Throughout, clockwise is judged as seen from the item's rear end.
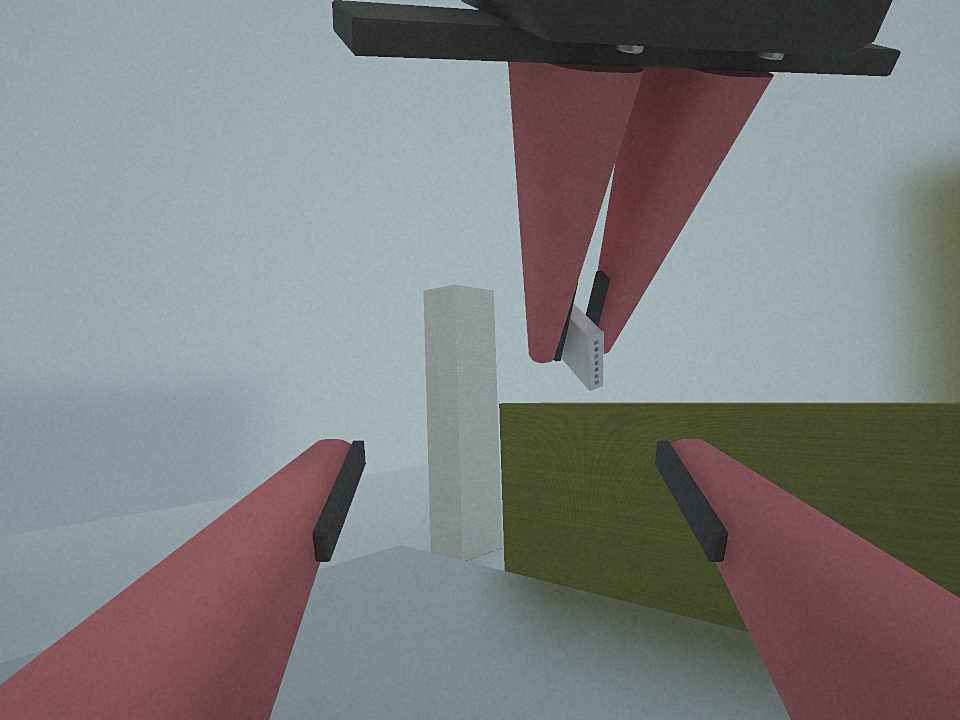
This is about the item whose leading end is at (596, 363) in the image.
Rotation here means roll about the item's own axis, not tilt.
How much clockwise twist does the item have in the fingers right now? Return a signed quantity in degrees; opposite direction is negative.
13
